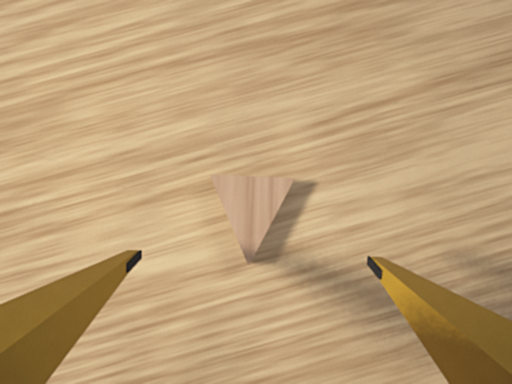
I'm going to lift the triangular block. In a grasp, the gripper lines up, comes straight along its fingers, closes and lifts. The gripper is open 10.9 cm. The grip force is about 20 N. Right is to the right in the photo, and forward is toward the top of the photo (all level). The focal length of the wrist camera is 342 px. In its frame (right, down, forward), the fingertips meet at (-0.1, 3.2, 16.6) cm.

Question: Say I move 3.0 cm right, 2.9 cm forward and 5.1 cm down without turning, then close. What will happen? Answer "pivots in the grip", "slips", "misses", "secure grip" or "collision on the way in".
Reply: secure grip

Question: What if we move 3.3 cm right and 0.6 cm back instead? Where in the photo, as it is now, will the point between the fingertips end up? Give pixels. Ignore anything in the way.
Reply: (322, 269)

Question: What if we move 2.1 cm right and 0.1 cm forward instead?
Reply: (296, 255)

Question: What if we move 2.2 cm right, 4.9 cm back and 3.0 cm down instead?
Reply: (293, 339)

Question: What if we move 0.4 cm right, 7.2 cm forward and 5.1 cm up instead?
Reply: (266, 65)

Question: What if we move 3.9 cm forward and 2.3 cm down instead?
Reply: (254, 183)

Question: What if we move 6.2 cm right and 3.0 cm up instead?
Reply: (408, 264)

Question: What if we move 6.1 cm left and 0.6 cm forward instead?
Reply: (128, 243)

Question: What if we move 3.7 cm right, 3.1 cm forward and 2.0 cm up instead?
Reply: (339, 190)
